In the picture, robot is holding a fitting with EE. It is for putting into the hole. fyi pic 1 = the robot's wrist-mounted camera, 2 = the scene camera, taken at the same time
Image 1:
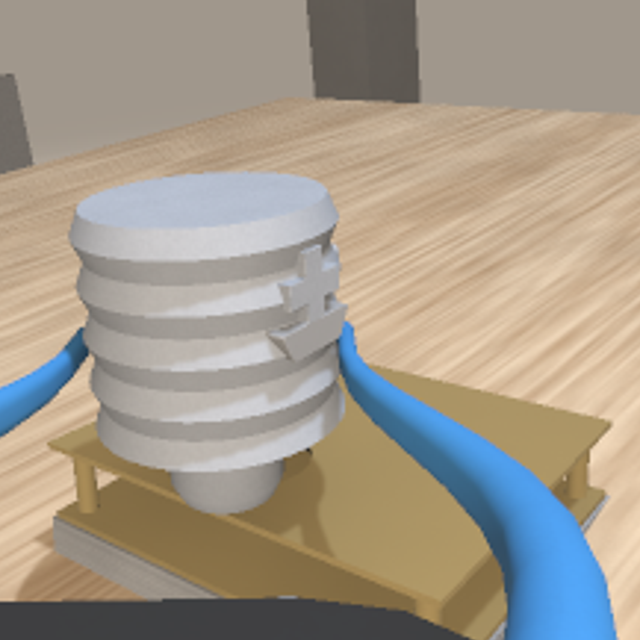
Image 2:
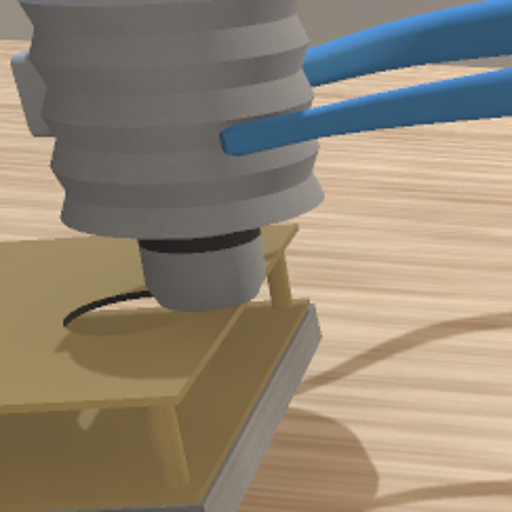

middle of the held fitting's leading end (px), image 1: (229, 487)
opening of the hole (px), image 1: (252, 456)
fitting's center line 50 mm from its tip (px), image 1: (208, 257)
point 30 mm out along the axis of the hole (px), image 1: (245, 330)
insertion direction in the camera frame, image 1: [0.03, 0.96, 0.29]
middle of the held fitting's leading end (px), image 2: (208, 295)
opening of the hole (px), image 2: (133, 311)
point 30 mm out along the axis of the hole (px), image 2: (98, 157)
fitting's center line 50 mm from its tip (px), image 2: (169, 30)
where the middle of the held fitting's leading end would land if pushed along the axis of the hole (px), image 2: (209, 298)
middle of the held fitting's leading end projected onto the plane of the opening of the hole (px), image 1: (229, 489)
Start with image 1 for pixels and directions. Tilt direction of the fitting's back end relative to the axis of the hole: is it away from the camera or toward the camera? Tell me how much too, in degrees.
toward, 2 degrees
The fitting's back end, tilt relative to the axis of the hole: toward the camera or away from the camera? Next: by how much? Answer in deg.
toward, 2 degrees
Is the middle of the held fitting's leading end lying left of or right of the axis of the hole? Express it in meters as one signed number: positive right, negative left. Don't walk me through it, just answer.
-0.0054
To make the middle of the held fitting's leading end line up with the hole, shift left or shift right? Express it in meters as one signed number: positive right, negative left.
+0.0054
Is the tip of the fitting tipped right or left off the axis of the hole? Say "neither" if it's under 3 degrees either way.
neither
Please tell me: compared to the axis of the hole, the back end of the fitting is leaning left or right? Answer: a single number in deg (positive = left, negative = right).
+1
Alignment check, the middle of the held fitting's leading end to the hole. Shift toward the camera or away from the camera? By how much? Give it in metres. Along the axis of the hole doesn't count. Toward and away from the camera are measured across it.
away, 0.0140 m
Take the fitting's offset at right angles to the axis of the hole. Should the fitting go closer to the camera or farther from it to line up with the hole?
Farther
